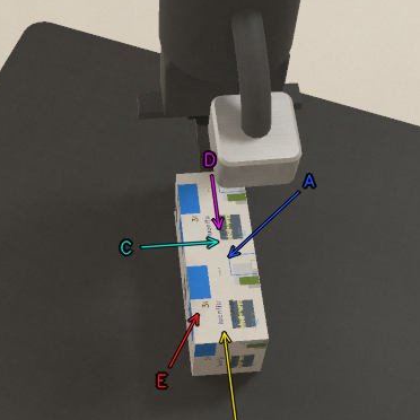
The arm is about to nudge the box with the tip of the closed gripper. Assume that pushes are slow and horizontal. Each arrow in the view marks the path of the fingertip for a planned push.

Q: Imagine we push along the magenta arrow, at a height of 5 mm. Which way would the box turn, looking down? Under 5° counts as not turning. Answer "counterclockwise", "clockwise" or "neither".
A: neither
